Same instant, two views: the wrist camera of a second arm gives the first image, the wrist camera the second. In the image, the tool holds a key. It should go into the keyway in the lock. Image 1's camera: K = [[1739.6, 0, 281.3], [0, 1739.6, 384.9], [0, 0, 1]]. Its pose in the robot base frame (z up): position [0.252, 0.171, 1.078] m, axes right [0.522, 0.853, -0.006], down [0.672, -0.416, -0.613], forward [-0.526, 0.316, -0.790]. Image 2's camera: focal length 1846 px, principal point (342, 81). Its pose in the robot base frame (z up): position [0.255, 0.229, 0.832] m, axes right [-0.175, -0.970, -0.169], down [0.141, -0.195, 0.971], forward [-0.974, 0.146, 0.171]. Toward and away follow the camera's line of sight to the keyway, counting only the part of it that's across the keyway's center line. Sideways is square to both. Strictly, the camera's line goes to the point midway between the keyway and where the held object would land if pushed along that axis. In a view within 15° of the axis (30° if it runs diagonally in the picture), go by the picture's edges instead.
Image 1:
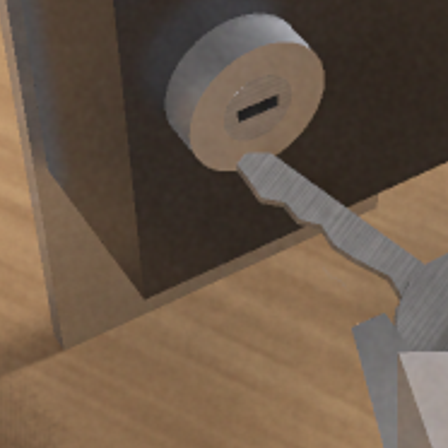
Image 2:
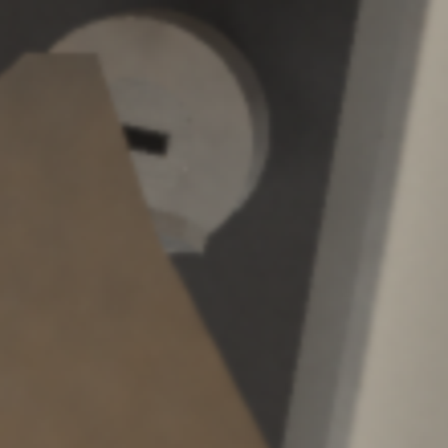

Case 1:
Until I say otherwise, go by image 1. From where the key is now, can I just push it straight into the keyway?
Not yet. Tilt the key's rear end 13° left and 31° to the near side, pivoting on its tip. Roll it 10° clockwise, as seen from its rear end. Shift the key 7.8 mm right and 10.5 mm to the far side. Then slide it straight in.
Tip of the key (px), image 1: (240, 161)
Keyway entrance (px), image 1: (257, 108)
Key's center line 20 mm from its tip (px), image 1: (342, 235)
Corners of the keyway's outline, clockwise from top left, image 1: (237, 110), (278, 93), (278, 105), (237, 122)
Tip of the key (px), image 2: (195, 242)
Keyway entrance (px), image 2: (133, 138)
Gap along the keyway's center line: 14.3 mm
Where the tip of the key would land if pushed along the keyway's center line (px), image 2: (229, 212)
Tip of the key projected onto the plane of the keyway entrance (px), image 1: (195, 108)

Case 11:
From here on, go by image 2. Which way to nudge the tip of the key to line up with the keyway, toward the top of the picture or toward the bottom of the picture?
Up

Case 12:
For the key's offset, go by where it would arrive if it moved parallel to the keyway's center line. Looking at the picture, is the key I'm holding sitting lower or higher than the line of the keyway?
lower

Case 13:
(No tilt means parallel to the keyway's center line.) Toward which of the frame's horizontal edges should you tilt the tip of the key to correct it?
Toward the top edge
